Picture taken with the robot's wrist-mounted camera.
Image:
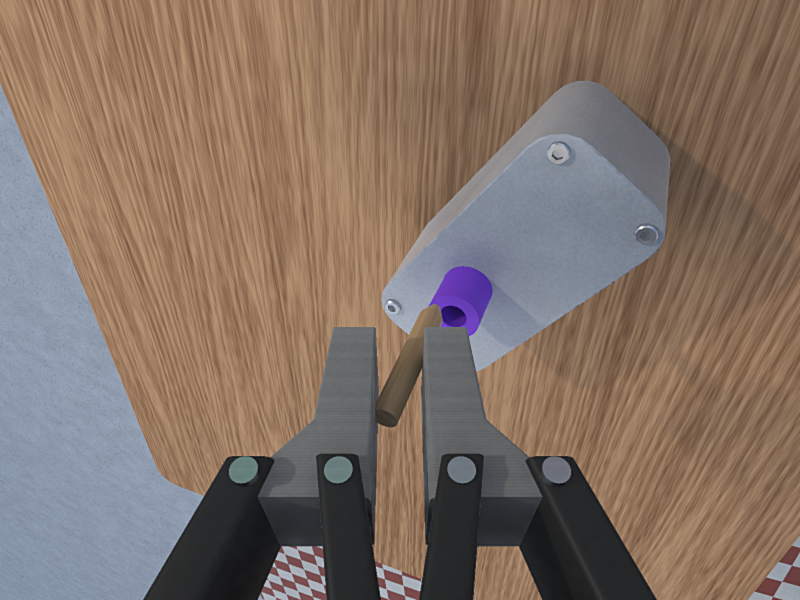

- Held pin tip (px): (435, 307)
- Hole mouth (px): (453, 317)
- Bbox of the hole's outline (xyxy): [440, 306, 466, 328]
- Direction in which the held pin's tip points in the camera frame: [0.35, -0.67, 0.65]
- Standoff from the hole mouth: 9 mm
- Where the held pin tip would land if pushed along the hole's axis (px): (447, 285)
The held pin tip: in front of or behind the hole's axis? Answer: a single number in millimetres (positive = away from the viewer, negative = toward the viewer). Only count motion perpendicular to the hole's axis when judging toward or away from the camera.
-8
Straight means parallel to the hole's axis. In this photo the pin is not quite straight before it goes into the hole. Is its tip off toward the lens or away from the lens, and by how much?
Toward the lens, 6°
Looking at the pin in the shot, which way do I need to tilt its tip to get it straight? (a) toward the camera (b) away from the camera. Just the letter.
b
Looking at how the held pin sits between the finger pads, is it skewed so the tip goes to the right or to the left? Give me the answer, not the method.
Right
